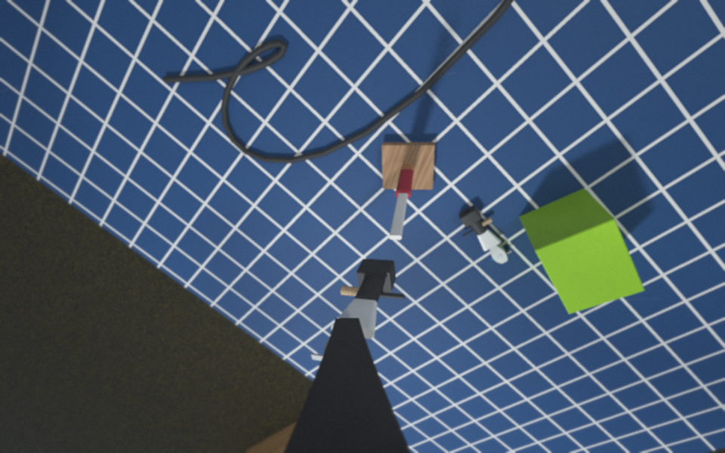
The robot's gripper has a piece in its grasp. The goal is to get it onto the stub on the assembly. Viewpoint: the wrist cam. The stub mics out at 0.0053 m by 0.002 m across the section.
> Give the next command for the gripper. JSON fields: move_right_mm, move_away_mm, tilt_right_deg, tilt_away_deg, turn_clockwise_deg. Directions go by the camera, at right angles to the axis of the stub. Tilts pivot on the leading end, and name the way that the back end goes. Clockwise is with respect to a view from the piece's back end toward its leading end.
{"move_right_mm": 3.8, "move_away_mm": -2.1, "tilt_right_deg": 7, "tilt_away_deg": -1, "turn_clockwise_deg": 4}

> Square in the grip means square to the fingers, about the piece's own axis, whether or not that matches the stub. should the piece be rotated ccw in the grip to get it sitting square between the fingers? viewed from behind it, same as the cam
no

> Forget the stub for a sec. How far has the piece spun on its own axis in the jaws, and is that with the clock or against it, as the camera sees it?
7 degrees against the clock

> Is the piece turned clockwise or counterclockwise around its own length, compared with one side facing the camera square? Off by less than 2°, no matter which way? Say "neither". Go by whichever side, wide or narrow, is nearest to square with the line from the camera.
counterclockwise

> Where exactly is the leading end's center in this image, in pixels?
(379, 268)

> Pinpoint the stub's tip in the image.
(395, 237)

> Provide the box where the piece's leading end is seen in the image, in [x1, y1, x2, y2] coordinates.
[362, 258, 396, 279]

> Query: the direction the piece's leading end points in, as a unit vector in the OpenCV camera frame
[0.29, -0.47, 0.84]

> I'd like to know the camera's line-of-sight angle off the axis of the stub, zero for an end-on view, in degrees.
31°

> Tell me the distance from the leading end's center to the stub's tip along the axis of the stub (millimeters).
21.8 mm

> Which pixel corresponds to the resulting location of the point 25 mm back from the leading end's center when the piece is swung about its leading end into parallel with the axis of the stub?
(369, 314)

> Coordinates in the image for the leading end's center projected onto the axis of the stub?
(390, 266)

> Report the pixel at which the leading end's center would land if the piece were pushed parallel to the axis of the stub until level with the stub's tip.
(386, 239)

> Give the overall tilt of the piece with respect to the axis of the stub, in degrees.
7°
